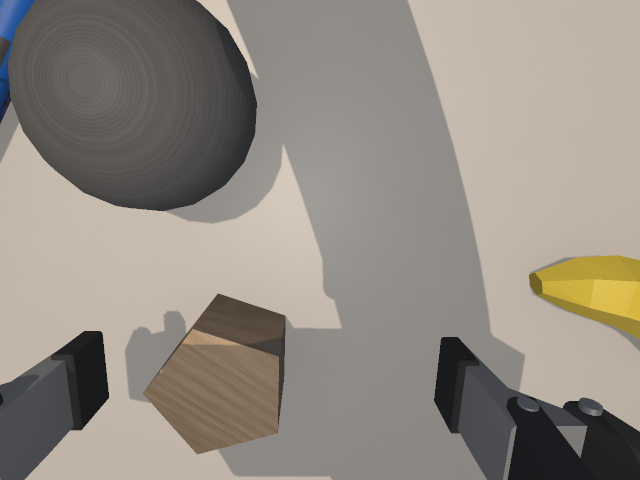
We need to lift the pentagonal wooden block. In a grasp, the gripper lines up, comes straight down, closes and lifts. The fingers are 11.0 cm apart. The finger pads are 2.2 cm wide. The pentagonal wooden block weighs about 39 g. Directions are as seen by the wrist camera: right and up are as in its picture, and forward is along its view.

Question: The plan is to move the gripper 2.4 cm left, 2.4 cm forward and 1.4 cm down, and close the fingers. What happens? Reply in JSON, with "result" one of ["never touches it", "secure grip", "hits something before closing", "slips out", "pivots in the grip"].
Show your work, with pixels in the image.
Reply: Open fingertips: [83, 378] and [359, 381]
Their height above the table: 2.6 cm
Way in: clear.
The fingers overlap it by 1.0 cm from their tips.
Width at the pads: 5.0 cm
Once gripped, the pads press on it head-on.
Weight: about 39 g
Center of mass: [228, 367], 0.2 cm horizontally from the middle of where it's gripped
The pads can hold that.
Answer: {"result": "secure grip"}

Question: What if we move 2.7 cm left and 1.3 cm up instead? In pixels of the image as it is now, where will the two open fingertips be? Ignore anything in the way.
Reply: [25, 325] and [358, 331]

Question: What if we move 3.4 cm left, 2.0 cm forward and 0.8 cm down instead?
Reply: [49, 366] and [333, 370]

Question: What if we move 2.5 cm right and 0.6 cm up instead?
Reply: [181, 345] and [509, 350]
